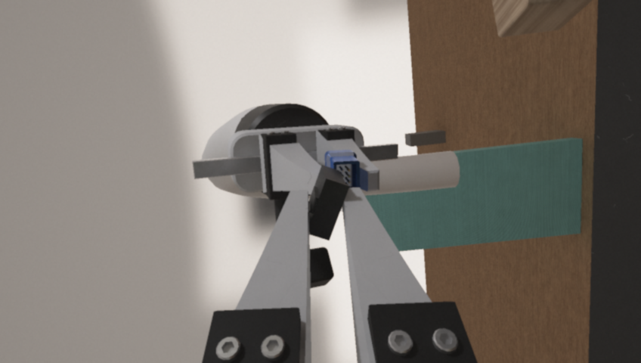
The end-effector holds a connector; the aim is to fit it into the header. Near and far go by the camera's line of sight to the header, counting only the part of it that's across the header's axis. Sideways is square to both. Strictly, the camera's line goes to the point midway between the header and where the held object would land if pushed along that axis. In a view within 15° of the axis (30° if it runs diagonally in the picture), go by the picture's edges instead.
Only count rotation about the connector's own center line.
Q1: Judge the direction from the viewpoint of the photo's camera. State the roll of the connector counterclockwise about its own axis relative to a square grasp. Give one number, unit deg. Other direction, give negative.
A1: -22
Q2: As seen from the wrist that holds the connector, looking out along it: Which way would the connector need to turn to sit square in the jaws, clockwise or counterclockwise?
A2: counterclockwise
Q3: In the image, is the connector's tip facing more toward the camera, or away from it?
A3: away
